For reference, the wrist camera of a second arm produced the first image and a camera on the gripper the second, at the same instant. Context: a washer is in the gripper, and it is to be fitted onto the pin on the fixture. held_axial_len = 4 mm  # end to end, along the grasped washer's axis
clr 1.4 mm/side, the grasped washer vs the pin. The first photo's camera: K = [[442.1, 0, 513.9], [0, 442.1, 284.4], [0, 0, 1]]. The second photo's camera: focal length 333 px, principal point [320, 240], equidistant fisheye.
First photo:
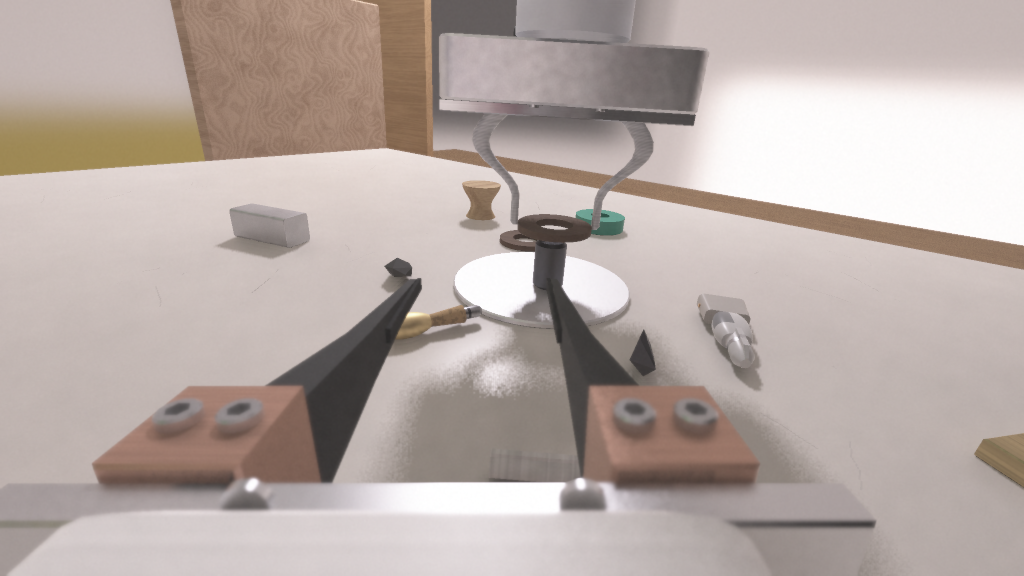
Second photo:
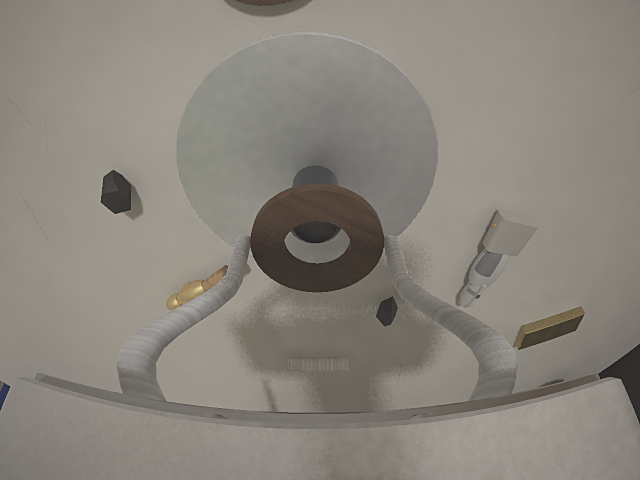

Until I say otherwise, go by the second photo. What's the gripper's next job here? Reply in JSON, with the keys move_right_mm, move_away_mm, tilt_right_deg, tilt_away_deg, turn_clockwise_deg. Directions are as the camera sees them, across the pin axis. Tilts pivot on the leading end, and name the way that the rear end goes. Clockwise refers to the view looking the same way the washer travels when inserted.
{"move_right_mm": -0.8, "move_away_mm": -0.7, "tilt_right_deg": 0, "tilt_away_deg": 0, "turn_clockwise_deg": 0}
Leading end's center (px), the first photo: [553, 230]
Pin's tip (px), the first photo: [551, 240]
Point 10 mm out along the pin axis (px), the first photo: [553, 224]
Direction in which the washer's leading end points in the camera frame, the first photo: [-0.06, 0.91, 0.41]
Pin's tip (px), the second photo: [315, 226]
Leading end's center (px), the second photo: [317, 239]
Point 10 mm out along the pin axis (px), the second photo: [314, 244]
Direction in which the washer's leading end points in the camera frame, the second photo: [-0.01, -0.64, 0.77]
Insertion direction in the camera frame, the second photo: [-0.01, -0.64, 0.77]
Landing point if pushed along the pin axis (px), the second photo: [317, 228]
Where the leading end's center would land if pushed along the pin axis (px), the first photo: [552, 241]
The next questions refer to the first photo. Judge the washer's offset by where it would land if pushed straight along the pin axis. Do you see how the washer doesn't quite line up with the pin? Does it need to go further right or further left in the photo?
It needs to go further left.
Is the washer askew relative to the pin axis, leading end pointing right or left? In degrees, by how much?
Left, 0.1°
